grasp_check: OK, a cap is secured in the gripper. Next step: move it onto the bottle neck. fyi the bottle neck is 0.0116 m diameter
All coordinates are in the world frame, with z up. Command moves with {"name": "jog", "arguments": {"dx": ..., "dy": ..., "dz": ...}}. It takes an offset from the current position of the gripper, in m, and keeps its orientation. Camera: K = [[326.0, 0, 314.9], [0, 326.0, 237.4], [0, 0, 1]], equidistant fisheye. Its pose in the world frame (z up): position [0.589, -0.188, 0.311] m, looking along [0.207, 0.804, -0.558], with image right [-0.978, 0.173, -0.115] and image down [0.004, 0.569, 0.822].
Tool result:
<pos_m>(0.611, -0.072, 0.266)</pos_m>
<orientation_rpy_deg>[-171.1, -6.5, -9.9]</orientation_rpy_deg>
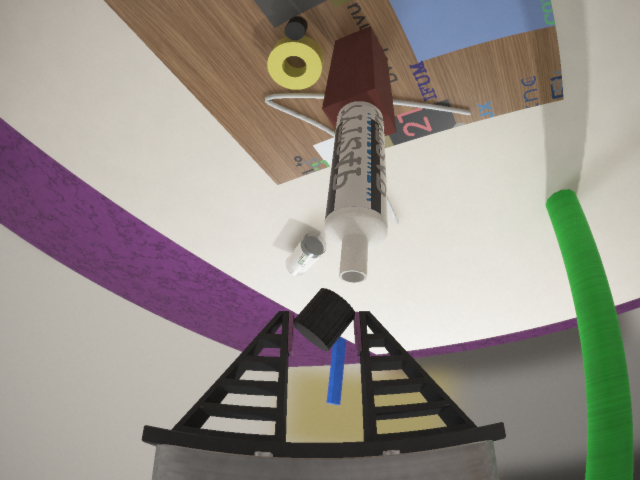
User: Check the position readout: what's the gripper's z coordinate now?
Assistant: 0.266 m
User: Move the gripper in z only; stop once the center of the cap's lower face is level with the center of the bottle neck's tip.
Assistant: {"name": "jog", "arguments": {"dx": 0.000, "dy": 0.000, "dz": -0.012}}
